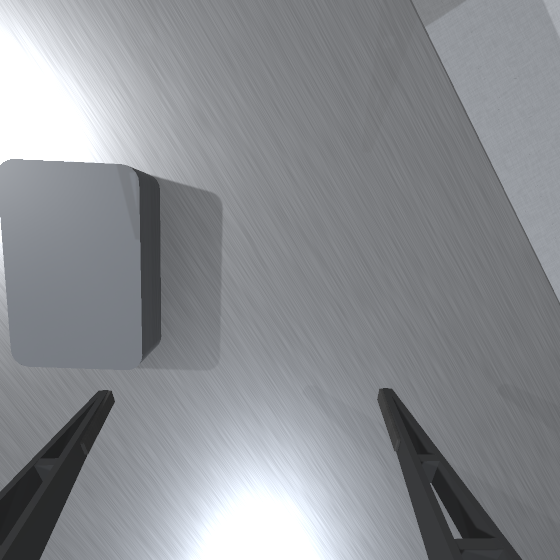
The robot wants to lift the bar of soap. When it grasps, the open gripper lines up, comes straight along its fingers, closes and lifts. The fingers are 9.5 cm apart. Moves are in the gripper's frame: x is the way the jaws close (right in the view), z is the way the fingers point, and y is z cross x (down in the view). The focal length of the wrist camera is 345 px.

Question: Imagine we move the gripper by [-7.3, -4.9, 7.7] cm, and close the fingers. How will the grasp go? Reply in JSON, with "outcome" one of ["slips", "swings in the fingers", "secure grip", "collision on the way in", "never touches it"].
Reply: {"outcome": "secure grip"}

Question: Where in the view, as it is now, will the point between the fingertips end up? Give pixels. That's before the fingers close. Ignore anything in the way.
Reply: [102, 200]

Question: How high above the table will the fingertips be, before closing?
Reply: 0.8 cm
